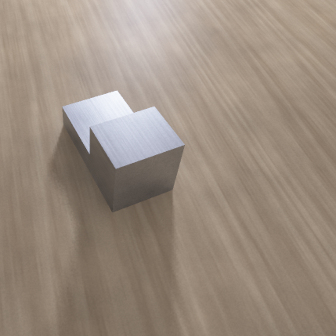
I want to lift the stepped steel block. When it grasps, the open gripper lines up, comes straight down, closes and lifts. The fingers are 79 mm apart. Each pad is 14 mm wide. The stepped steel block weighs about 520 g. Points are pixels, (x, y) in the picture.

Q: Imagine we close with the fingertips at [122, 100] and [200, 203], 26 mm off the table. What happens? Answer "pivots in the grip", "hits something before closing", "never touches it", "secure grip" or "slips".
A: secure grip
